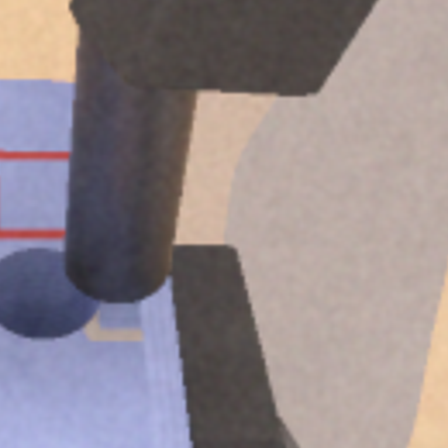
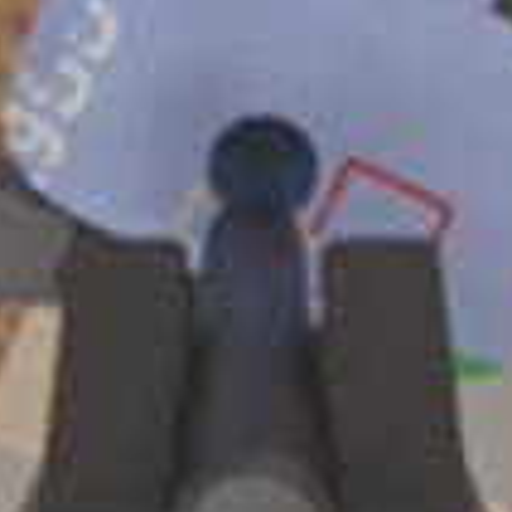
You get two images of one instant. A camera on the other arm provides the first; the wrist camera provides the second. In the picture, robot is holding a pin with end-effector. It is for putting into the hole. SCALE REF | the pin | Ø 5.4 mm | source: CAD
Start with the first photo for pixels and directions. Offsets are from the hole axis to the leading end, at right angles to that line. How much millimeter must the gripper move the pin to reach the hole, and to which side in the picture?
4 mm to the left
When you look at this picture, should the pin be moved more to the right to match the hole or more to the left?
left
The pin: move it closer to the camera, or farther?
Closer
